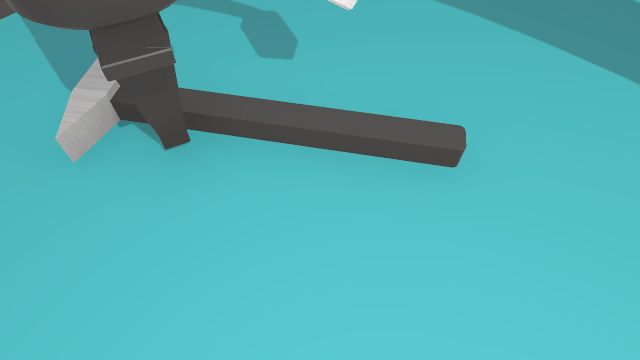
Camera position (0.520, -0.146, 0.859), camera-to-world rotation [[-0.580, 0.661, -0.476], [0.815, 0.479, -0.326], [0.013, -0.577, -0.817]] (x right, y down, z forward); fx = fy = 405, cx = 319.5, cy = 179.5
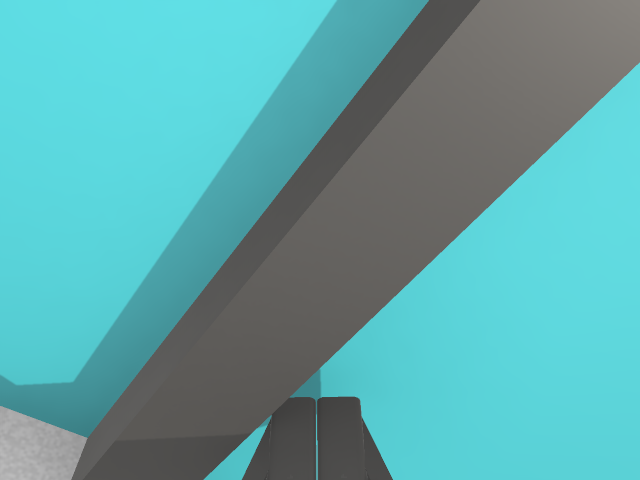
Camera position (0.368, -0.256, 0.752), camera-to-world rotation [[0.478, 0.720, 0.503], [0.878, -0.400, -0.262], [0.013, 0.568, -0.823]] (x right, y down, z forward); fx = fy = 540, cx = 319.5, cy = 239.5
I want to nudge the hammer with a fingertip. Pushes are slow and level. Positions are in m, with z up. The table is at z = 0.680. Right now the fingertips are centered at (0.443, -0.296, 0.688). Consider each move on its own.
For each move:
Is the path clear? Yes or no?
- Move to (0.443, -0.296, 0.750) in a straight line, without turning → Yes
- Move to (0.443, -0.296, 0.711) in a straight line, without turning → Yes
